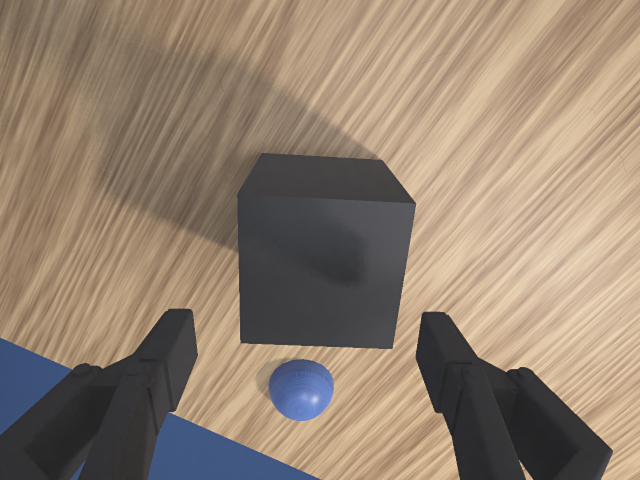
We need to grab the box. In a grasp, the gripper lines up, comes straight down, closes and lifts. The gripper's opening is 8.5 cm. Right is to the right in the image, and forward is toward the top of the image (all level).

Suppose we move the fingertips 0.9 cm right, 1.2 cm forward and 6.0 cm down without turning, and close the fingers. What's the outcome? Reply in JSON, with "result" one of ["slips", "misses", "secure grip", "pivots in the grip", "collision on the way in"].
{"result": "secure grip"}

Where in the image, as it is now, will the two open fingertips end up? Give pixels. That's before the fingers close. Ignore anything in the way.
[241, 241] and [408, 244]

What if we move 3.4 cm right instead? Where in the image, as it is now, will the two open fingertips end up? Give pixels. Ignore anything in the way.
[284, 332] and [505, 334]

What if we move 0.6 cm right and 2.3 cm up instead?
[195, 375] and [451, 377]

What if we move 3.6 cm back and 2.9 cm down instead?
[221, 358] and [396, 360]

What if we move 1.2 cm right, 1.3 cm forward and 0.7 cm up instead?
[220, 314] and [459, 317]
